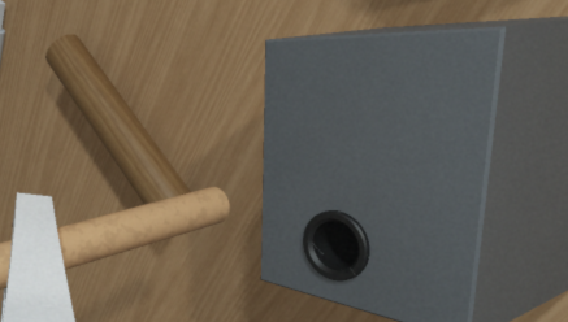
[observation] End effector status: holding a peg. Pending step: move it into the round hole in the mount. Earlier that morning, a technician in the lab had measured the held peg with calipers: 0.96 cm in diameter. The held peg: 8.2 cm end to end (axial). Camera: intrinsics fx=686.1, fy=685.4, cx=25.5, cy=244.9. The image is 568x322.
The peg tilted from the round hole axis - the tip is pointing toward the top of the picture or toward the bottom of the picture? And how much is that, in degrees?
up, 1°
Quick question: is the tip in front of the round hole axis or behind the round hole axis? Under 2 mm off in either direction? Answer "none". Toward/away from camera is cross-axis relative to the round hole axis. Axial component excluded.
behind
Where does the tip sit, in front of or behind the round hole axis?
behind
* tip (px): [215, 205]
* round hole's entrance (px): [332, 246]
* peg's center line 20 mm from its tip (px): [157, 221]
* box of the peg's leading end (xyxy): [201, 186, 229, 223]
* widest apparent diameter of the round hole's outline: 52 px
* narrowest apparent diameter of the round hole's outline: 43 px
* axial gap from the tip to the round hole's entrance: 0.0162 m
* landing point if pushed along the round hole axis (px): [257, 193]
